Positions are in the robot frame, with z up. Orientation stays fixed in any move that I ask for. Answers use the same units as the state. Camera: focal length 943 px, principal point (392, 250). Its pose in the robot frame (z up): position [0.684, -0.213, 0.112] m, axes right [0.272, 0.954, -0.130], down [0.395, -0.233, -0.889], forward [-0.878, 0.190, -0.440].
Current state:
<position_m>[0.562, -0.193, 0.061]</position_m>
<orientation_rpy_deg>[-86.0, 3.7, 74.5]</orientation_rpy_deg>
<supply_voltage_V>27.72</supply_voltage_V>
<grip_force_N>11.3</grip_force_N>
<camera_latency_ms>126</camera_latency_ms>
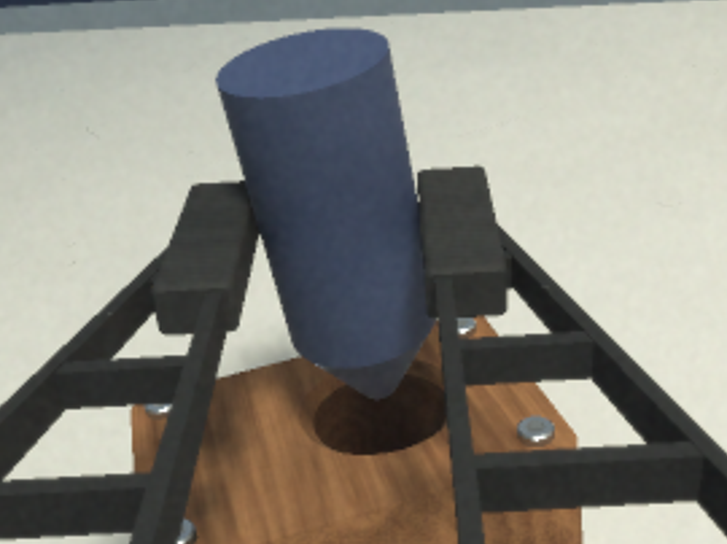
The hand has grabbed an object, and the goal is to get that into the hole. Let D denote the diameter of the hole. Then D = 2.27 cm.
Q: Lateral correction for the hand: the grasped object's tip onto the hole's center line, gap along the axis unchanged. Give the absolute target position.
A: [0.556, -0.192, 0.061]
